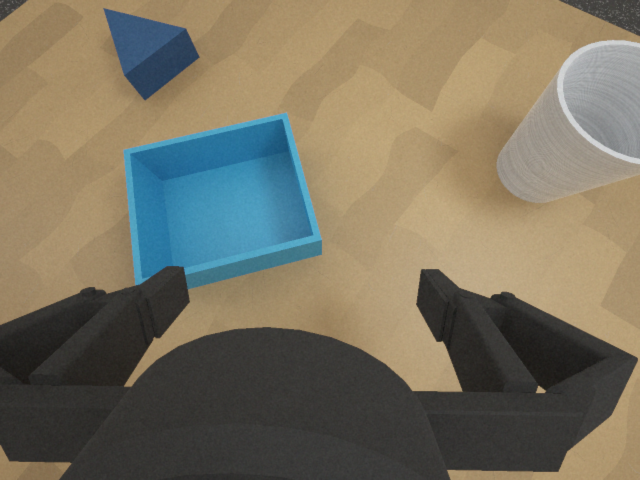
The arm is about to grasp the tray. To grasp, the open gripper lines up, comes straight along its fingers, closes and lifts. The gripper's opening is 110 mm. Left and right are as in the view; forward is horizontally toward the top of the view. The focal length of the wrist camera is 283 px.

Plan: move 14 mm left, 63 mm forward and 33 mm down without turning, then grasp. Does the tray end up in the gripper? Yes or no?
Yes
